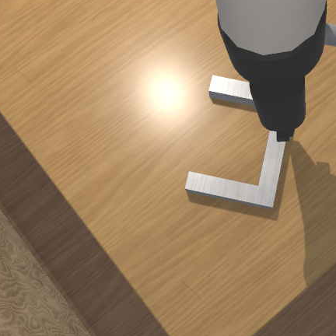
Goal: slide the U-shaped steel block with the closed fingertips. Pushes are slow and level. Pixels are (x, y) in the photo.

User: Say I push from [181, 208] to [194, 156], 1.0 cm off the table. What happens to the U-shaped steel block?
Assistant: It slides, and turns clockwise by about 20° (seen from above).
